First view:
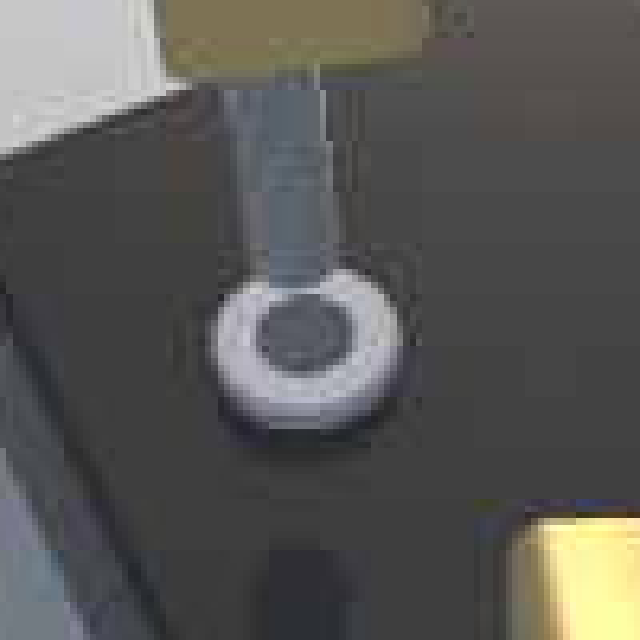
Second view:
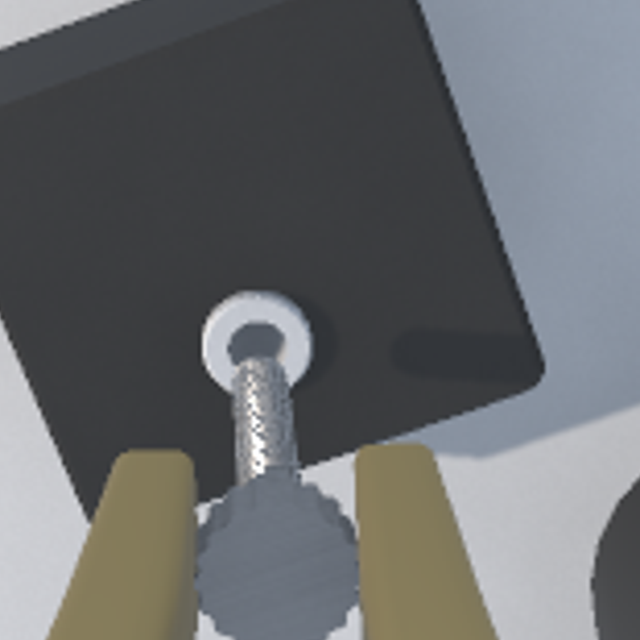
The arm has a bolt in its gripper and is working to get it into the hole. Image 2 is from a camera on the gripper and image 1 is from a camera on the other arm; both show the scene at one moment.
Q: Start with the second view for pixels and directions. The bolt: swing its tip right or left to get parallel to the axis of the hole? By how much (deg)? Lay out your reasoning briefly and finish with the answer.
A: Tip at (259, 380)
30 mm back along its center line: (273, 526)
If it were straight, that would be at (275, 525)
The difference has a component of 2.1 px left
At about 11.18 px/mm, that's 2.1 / 11.18 = 0.2 mm
Its tail end leans asin(0.2 / 30) = 0° that way
Answer: 0°

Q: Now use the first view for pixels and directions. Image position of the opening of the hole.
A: (305, 335)

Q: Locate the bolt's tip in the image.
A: (295, 256)

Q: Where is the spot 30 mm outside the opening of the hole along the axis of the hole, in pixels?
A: (265, 23)

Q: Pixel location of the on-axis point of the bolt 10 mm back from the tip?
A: (281, 152)

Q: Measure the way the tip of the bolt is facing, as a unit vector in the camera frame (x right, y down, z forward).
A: [0.12, 0.73, 0.67]

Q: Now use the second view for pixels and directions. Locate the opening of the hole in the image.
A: (257, 349)

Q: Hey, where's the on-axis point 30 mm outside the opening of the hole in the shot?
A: (272, 482)

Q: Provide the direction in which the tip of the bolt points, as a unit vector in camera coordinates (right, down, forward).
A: [-0.01, -0.26, 0.96]

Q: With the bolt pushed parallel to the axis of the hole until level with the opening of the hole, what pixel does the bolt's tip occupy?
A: (256, 349)

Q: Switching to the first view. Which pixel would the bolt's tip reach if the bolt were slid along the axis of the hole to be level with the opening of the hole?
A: (305, 333)
